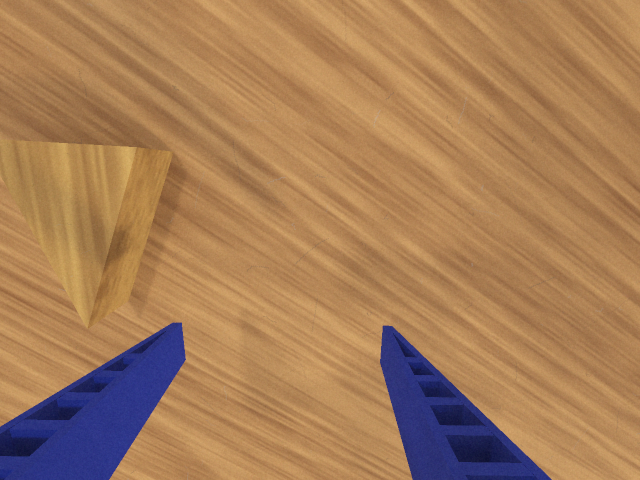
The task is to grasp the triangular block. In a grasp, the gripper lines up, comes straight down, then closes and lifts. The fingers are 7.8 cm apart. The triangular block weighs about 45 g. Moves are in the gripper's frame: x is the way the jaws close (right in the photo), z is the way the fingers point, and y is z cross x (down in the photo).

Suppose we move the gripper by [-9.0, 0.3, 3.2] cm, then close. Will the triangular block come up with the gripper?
Yes.
